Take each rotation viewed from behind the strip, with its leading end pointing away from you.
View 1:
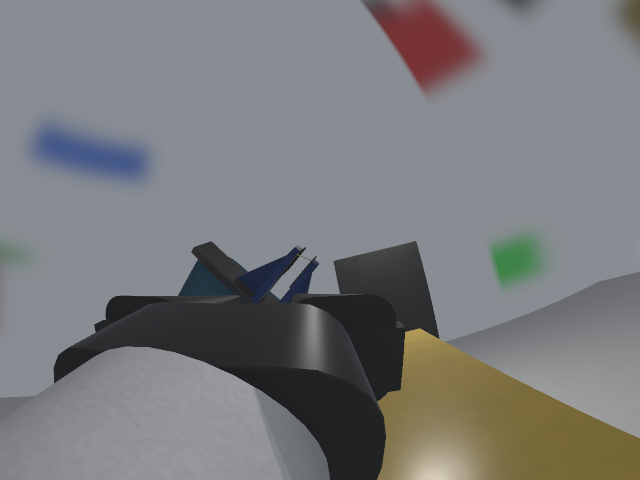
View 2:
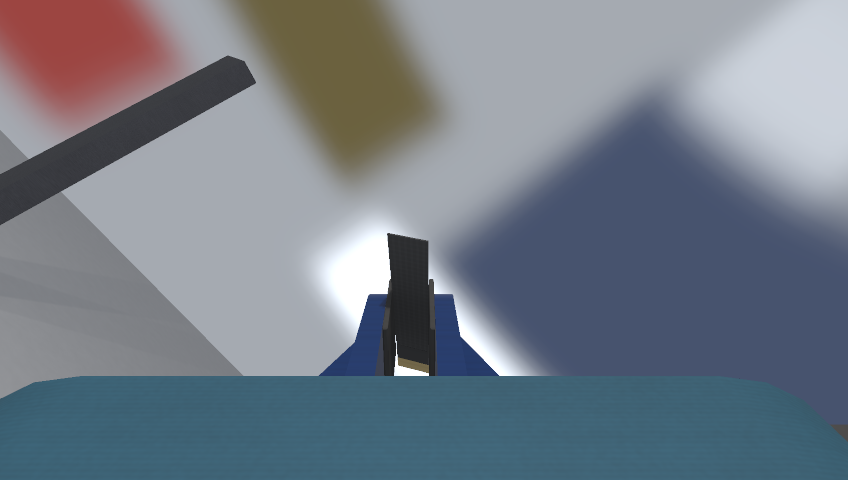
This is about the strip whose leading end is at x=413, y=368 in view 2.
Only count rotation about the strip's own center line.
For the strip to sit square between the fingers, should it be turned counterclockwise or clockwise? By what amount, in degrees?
17° counterclockwise

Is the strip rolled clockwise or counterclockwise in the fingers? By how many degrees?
17° clockwise
